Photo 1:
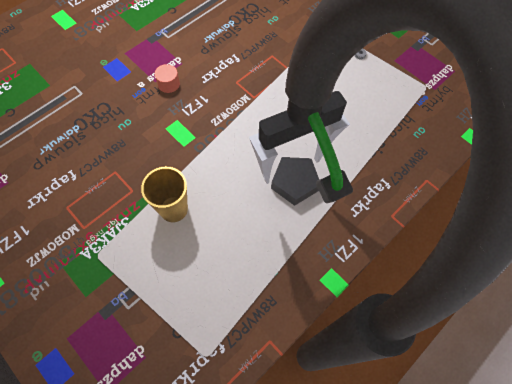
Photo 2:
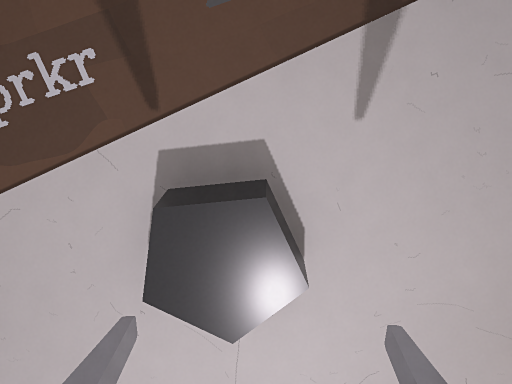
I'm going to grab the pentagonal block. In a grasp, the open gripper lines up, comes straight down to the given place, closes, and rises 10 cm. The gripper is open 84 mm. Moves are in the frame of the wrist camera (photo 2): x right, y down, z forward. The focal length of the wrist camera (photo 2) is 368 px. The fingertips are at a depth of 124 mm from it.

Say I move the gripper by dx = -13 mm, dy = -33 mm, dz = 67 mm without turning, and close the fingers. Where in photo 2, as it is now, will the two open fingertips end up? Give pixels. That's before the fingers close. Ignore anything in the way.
(153, 215) and (314, 220)

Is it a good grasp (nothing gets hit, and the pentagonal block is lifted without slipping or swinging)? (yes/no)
yes

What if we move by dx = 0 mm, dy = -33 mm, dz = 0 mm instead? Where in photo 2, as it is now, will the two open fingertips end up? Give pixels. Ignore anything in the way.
(136, 229) and (385, 236)

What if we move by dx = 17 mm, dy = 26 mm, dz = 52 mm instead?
(207, 340) and (383, 347)

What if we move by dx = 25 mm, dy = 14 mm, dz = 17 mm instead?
(216, 345) and (436, 353)
